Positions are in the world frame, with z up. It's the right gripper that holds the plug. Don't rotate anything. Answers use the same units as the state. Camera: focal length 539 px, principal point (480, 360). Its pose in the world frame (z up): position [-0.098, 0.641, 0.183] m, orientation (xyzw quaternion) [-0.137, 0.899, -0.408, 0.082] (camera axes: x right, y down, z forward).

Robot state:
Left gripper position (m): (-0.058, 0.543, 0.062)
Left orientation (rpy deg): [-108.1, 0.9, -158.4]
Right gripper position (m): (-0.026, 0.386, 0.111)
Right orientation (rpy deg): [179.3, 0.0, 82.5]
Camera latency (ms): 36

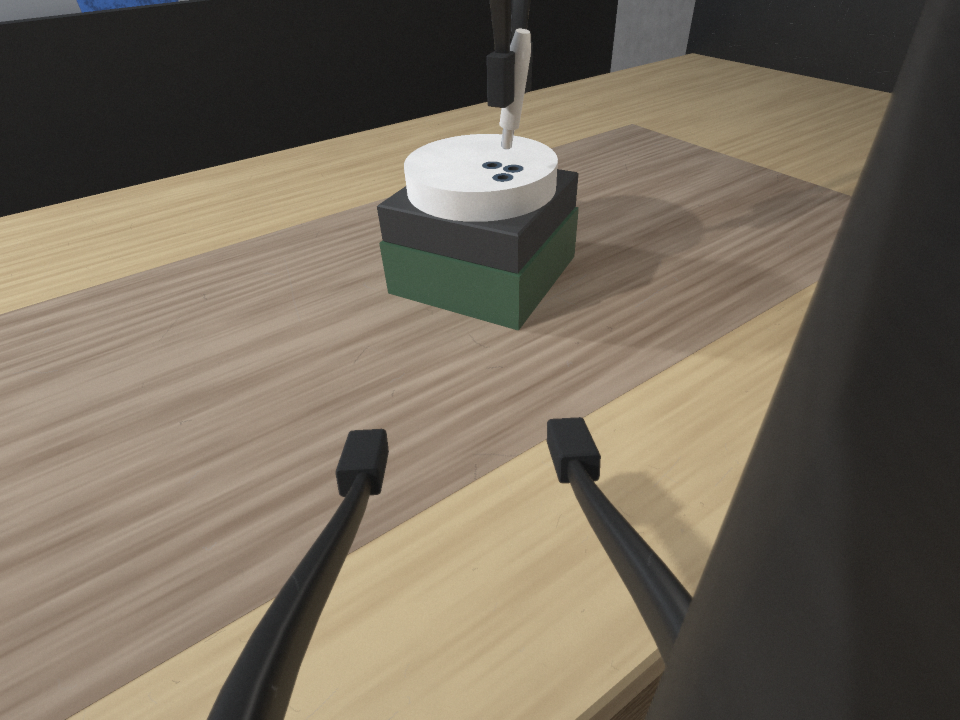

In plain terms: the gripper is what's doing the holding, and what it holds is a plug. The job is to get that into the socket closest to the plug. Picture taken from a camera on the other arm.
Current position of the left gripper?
(-0.058, 0.543, 0.062)
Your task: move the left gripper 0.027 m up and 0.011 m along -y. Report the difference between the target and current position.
(0.000, -0.011, 0.027)
